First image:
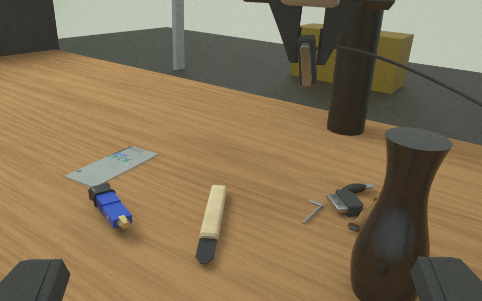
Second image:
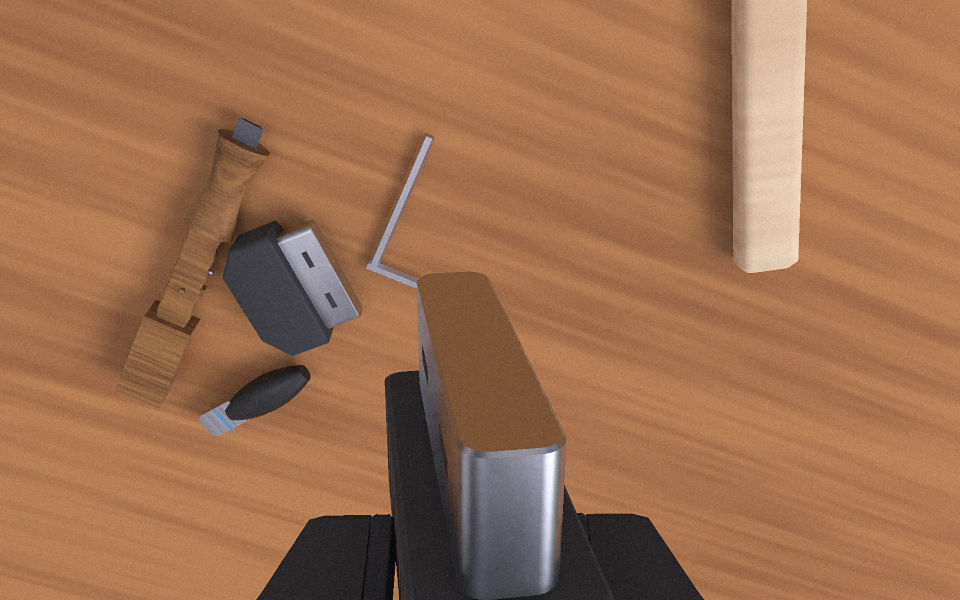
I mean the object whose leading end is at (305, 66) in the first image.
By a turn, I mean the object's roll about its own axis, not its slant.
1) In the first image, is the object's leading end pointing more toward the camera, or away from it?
Toward
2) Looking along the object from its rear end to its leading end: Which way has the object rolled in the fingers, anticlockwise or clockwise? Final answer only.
Clockwise
